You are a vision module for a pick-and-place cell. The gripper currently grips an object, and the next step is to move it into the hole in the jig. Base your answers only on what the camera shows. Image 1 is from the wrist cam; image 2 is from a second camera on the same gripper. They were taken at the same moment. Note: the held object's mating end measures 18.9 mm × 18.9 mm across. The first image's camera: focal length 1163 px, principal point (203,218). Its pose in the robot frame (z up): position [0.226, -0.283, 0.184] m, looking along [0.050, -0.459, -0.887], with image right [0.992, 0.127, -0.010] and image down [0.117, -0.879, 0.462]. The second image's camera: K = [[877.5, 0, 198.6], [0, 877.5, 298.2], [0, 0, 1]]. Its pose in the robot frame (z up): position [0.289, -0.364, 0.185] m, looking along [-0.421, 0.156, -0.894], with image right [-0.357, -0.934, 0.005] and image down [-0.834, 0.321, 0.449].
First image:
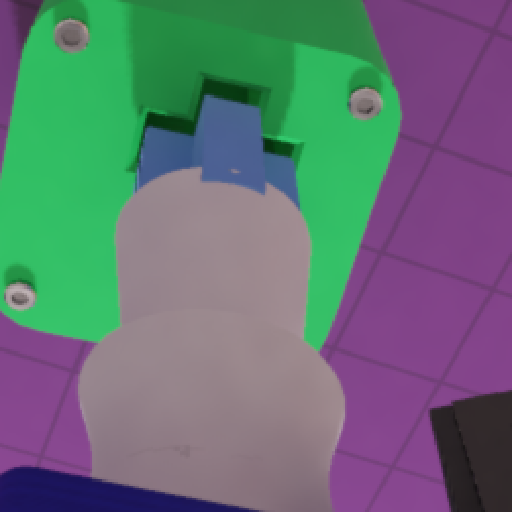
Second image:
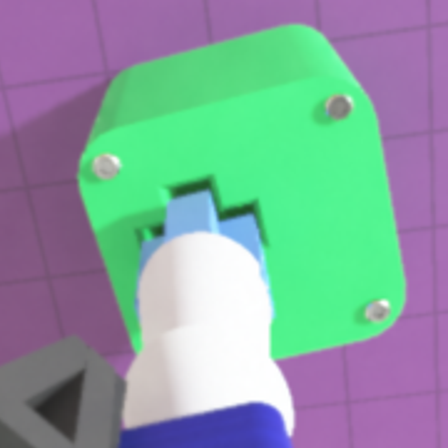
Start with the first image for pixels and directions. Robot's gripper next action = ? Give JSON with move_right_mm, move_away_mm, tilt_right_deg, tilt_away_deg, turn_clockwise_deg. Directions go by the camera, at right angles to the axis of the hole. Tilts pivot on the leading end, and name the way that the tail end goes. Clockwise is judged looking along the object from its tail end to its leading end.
{"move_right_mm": 0.0, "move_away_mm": 0.0, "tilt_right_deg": 0, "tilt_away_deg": 0, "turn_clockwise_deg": 0}
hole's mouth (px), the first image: (214,156)
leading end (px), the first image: (214,165)
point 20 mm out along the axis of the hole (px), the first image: (214,228)
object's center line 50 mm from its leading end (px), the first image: (211,403)
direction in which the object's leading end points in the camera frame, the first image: [0.01, -0.46, 0.89]
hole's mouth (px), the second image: (202,238)
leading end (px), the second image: (202,245)
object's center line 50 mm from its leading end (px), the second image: (207,415)
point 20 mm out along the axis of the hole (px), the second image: (203,290)
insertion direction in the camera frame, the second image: [0.00, -0.45, 0.89]
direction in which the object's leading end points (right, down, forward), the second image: [-0.01, -0.45, 0.89]
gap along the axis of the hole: 3 mm
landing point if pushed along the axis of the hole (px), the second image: (202,238)
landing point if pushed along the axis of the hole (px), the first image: (214,156)
